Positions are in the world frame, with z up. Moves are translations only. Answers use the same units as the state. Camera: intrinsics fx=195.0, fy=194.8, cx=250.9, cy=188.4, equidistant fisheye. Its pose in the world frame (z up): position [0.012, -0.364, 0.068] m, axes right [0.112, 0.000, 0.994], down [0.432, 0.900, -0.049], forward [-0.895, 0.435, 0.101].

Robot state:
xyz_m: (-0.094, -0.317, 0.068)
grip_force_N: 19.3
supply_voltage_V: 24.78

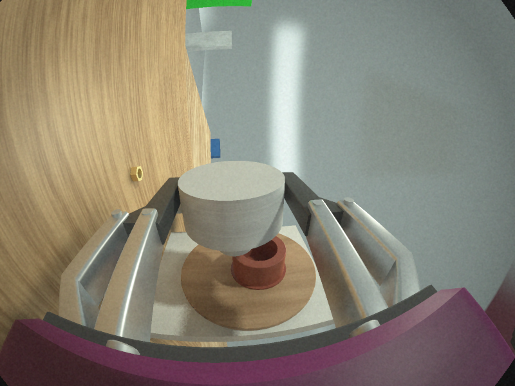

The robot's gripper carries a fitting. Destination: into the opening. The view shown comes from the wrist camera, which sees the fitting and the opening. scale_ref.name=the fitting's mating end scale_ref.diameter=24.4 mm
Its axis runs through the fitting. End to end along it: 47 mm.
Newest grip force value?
19.3 N
